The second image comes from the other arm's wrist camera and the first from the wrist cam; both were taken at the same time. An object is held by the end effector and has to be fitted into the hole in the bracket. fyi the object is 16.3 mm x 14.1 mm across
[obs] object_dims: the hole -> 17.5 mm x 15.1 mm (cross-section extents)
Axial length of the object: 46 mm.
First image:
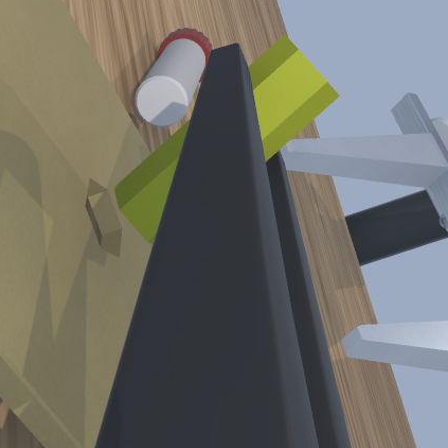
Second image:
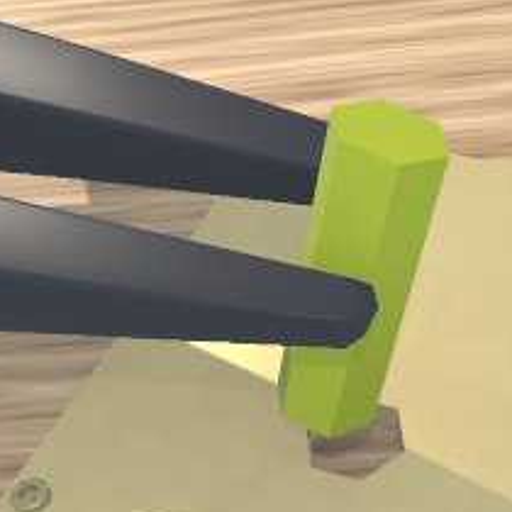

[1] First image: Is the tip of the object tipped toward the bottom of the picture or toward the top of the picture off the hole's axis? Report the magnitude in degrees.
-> Down, 22°
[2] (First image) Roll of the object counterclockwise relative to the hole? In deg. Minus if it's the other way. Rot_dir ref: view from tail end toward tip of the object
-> 0
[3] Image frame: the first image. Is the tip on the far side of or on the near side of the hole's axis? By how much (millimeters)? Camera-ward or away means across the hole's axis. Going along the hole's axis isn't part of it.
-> Near side, 3 mm
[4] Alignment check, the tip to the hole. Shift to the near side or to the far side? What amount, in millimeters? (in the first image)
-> Far side, 3 mm
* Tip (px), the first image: (140, 218)
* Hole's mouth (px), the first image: (104, 217)
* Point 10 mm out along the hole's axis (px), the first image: (149, 201)
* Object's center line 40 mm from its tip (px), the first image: (290, 84)
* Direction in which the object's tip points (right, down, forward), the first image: [-0.74, 0.67, 0.04]
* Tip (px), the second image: (324, 401)
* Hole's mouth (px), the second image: (354, 437)
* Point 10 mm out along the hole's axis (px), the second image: (345, 397)
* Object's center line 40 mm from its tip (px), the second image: (380, 172)
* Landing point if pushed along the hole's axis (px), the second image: (333, 433)
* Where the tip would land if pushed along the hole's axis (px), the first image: (103, 231)
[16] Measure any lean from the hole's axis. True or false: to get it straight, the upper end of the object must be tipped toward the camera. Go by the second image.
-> True
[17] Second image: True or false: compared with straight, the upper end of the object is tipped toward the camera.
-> False
